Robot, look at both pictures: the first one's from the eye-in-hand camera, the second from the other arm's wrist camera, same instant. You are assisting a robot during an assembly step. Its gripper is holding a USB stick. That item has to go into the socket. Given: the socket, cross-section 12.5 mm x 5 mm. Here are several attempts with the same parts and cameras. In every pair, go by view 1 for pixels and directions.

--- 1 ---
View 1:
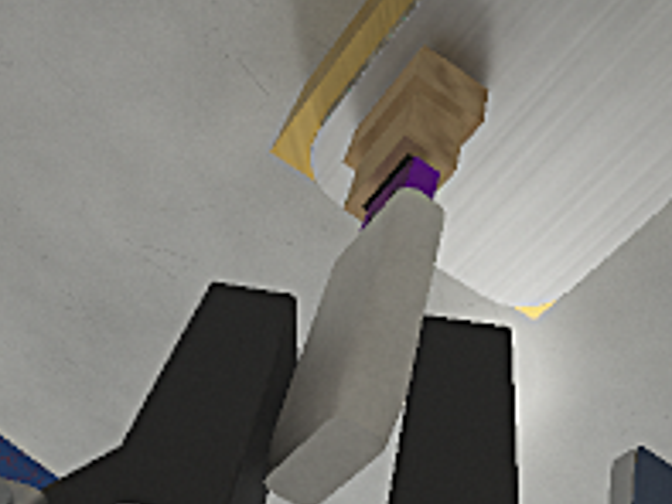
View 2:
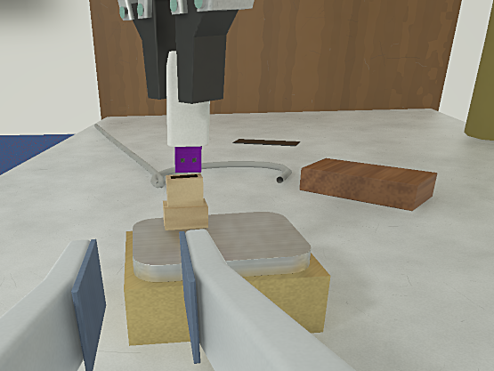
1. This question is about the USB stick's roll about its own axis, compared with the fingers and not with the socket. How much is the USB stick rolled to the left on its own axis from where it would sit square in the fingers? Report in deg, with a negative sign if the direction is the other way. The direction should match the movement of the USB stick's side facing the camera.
-31
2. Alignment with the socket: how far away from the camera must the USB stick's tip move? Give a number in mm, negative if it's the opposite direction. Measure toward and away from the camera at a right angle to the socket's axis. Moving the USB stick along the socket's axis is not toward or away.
+2
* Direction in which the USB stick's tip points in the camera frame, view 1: [0.10, -0.55, 0.83]

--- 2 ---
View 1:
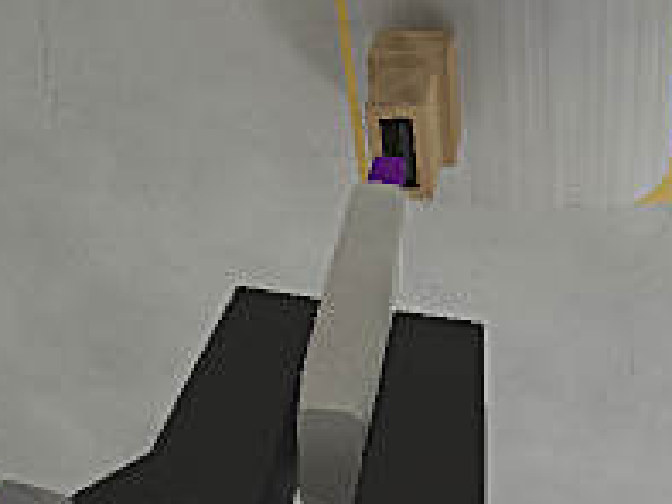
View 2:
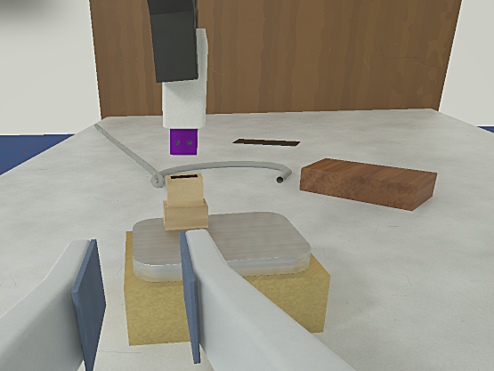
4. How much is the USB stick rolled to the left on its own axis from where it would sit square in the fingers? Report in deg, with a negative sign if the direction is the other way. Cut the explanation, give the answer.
0
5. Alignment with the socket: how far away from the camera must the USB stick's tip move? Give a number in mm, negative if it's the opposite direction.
0
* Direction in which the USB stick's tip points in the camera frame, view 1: [0.04, -0.54, 0.84]

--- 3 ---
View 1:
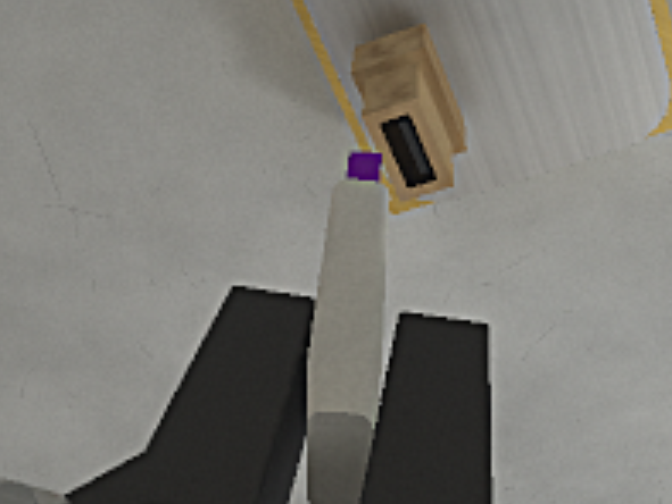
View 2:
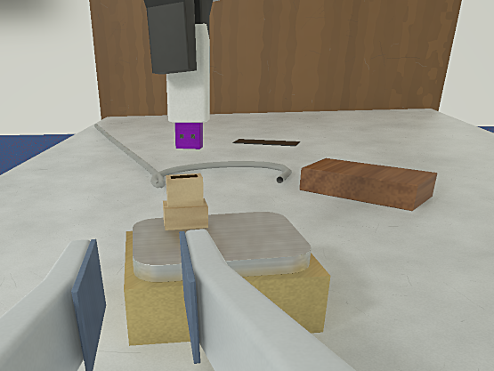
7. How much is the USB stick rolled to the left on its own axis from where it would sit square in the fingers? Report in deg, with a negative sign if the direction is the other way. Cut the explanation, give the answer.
0
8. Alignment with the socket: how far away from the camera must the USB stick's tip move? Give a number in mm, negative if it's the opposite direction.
+1
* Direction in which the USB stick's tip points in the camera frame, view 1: [-0.05, -0.56, 0.83]

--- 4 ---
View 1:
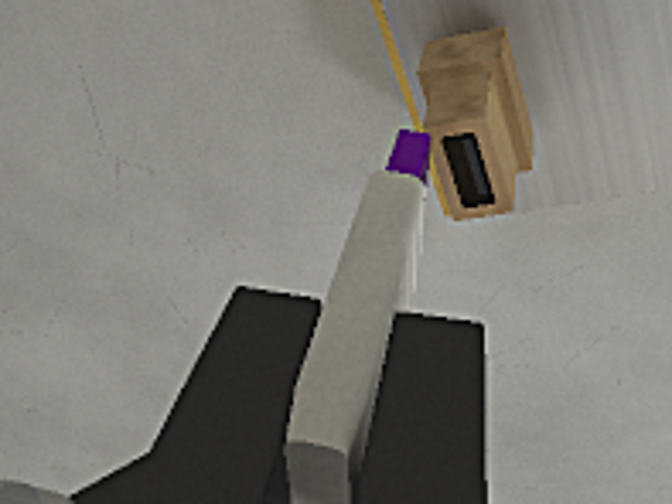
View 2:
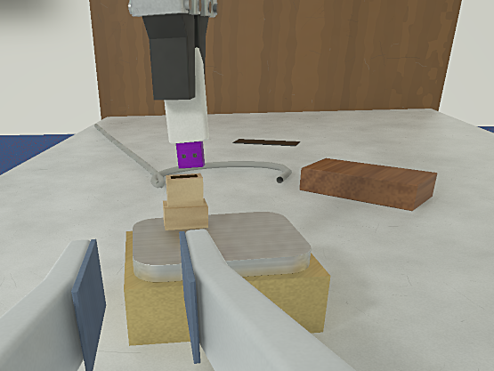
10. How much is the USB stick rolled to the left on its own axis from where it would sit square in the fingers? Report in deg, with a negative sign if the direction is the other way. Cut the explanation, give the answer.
0
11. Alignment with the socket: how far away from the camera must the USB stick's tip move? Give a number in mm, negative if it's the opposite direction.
+1
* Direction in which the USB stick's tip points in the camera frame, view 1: [0.15, -0.67, 0.73]
